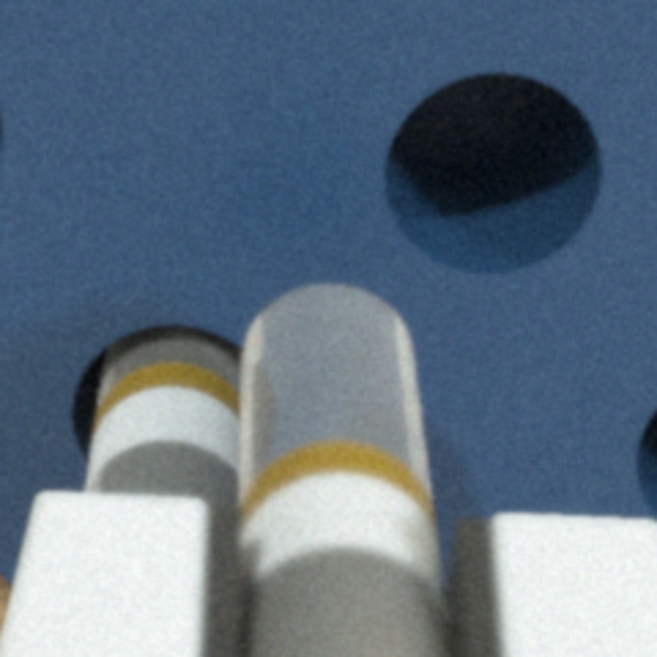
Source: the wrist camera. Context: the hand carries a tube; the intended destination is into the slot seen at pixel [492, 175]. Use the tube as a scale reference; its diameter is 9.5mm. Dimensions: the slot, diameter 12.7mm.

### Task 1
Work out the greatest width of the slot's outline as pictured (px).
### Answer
218 px
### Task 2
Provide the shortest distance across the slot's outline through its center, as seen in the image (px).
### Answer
199 px
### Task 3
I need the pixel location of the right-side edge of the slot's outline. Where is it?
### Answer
(601, 160)
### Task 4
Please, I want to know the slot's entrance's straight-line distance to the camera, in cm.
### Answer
14.1 cm
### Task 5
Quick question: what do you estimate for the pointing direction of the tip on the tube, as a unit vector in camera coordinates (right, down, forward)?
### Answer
[0.01, -0.45, 0.89]
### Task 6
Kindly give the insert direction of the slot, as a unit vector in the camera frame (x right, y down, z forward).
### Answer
[0.01, -0.46, 0.89]
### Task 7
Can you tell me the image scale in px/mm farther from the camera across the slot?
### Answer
15.8
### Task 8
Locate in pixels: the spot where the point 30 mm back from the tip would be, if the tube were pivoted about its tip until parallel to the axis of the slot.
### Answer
(342, 655)
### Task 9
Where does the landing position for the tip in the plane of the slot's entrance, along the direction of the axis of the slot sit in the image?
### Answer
(323, 275)
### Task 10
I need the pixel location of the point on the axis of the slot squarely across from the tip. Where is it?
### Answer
(509, 248)
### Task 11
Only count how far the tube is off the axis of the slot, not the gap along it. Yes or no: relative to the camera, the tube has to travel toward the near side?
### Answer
Yes
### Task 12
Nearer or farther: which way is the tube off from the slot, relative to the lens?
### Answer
Farther
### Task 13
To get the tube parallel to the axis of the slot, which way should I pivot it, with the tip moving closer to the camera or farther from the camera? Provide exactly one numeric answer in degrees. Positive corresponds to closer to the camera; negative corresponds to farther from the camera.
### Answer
+0.4
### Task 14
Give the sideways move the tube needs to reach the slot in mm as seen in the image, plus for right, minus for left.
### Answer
+10.7 mm
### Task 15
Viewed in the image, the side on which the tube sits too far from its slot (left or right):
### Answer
Left
